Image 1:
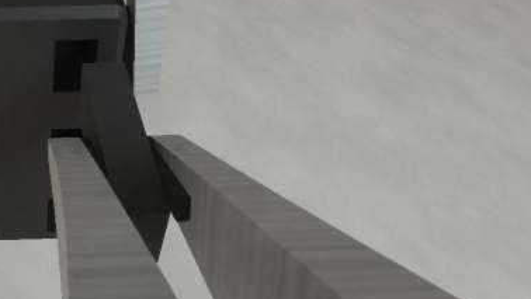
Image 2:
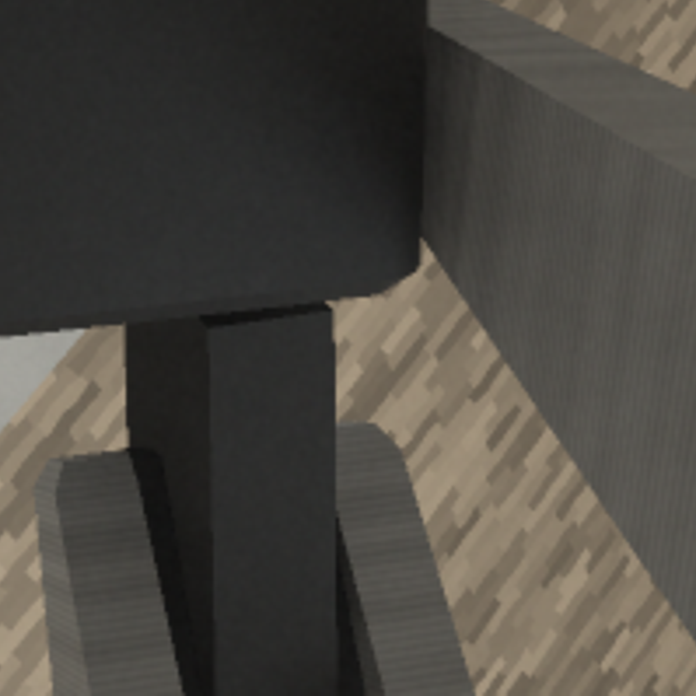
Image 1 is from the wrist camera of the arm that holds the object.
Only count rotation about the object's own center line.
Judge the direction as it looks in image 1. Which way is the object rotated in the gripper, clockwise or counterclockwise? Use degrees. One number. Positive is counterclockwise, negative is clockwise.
0.0
